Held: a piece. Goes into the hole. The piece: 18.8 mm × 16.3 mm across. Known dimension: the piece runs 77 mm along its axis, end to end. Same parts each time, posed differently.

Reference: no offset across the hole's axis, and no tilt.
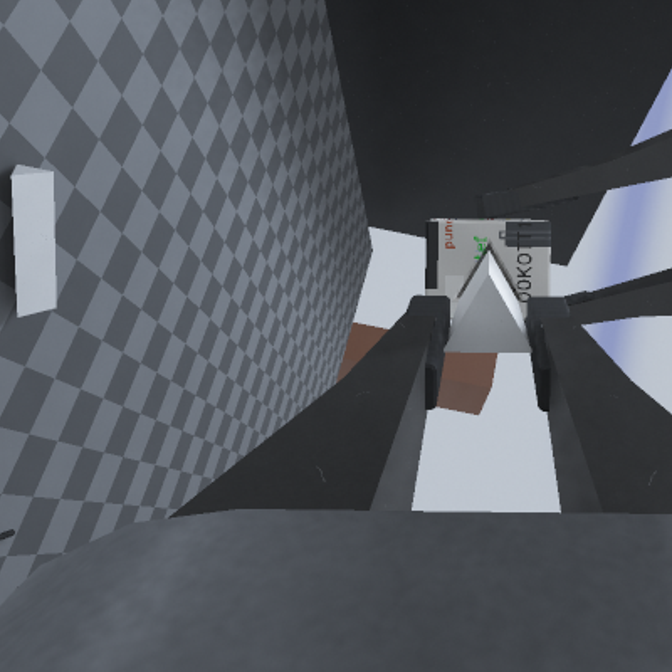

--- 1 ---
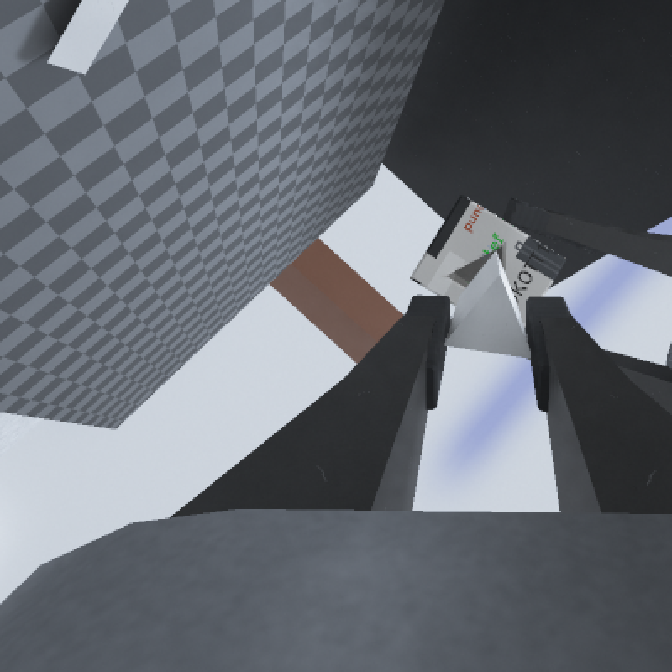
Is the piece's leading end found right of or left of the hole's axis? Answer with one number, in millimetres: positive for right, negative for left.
2

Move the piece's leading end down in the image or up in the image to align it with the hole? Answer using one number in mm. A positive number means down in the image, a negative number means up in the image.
-1

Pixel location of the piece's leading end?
[491, 283]

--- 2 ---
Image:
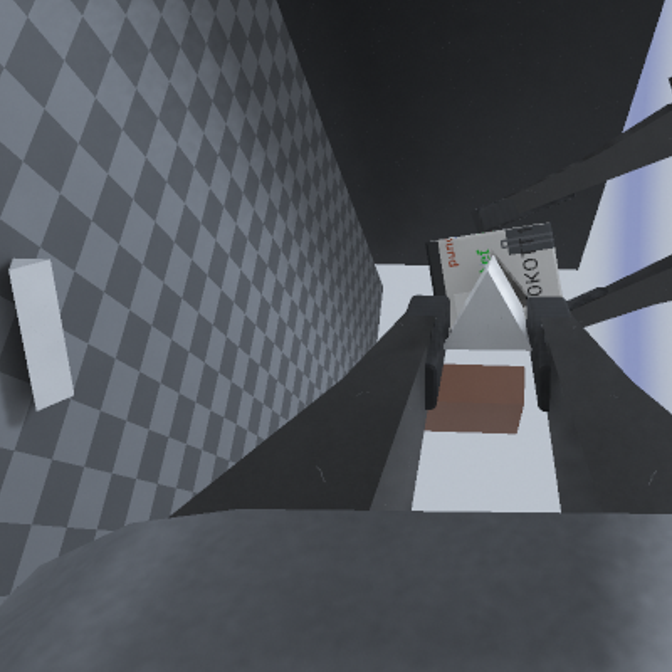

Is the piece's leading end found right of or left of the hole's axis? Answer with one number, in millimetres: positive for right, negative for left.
-2

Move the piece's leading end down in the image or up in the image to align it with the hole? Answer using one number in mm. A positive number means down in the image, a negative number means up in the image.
2

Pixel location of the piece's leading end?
[492, 288]

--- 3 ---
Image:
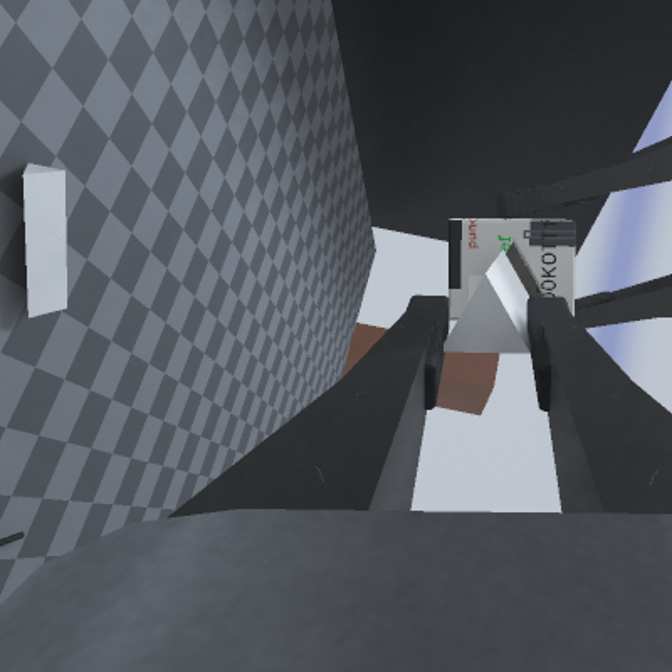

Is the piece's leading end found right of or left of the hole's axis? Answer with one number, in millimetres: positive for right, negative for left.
-3

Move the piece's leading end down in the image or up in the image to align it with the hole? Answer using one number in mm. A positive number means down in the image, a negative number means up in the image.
0

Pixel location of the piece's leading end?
[502, 283]

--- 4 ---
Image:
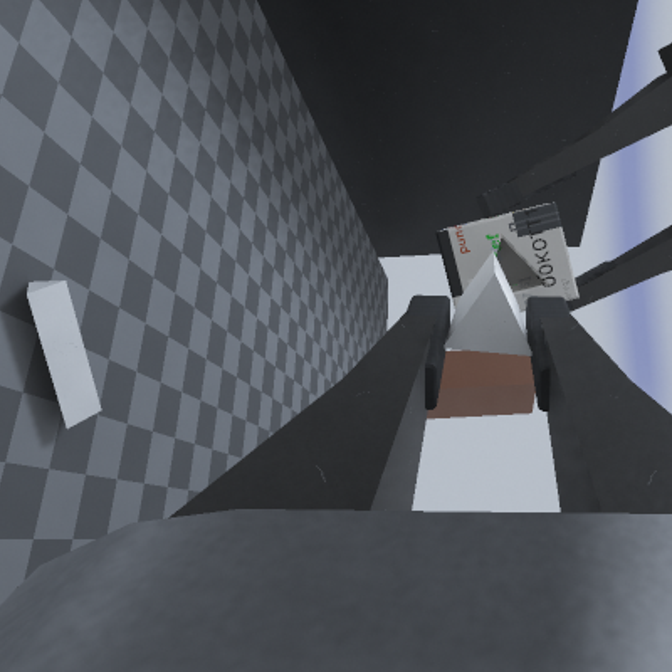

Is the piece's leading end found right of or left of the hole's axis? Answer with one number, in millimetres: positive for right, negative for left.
-7

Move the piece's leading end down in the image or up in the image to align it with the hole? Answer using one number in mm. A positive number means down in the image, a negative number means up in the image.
-2

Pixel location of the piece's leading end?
[490, 284]

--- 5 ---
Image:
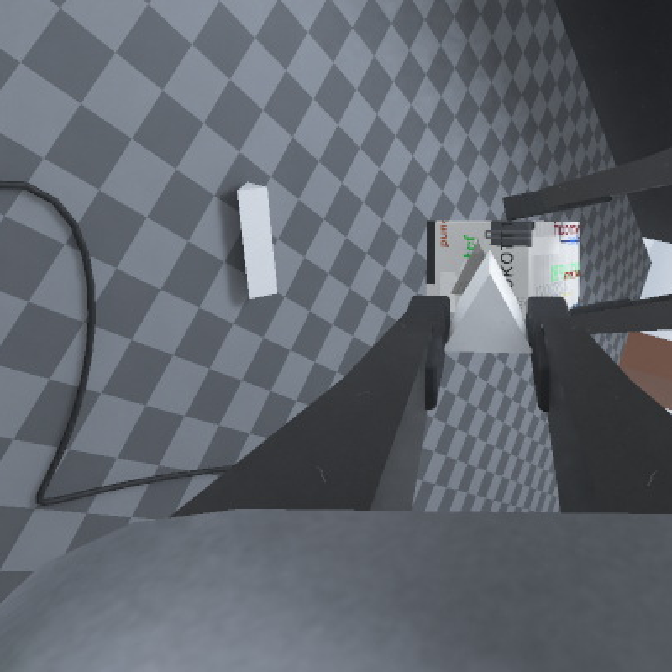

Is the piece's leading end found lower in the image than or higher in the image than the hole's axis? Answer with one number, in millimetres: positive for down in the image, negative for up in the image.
3

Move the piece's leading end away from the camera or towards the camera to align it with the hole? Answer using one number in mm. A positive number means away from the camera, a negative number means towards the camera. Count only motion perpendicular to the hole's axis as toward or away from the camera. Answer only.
12

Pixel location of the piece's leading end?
[488, 283]
